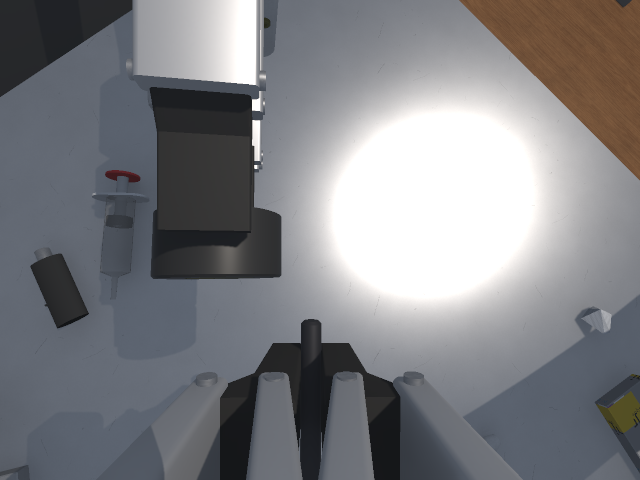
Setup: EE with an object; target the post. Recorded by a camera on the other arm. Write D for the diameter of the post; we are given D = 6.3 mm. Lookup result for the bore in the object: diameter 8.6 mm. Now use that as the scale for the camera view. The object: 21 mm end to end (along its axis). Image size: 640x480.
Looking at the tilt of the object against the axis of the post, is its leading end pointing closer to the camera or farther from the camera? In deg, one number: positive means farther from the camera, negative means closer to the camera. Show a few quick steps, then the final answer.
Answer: If it were straight, the object would be seen about 86° from end-on
It's seen about 91° from end-on
Its tail end leans 91 - 86 = 5° farther from the camera, so its leading end points closer to the camera
Final answer: -5
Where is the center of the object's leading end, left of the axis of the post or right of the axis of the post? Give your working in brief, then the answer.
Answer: Leading end at (219, 278), post at (311, 320)
Gap along the axis ≈ 12.2 mm
Pushed straight on, it lands at (218, 314)
Its miss has a component of 92.4 px left
Scale that way ≈ 3.13 px/mm
Offset = 92.4 / 3.13 = 29.5 mm
Final answer: Left
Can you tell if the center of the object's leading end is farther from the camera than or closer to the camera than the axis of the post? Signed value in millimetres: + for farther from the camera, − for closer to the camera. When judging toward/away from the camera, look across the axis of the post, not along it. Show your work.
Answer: Leading end at (219, 278), post at (311, 320)
Gap along the axis ≈ 12.2 mm
Pushed straight on, it lands at (218, 314)
Its miss has a component of 8.5 px farther from the camera
Scale that way ≈ 0.56 px/mm
Offset = 8.5 / 0.56 = 15.2 mm
Final answer: 15.2
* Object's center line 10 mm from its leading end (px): (219, 248)
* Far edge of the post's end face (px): (310, 319)
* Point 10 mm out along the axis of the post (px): (311, 288)
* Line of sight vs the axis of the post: 79°
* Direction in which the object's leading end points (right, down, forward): [0.02, 0.99, -0.12]
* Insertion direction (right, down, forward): [0.00, 1.00, -0.04]
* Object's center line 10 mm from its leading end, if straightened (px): (219, 248)
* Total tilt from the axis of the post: 5°
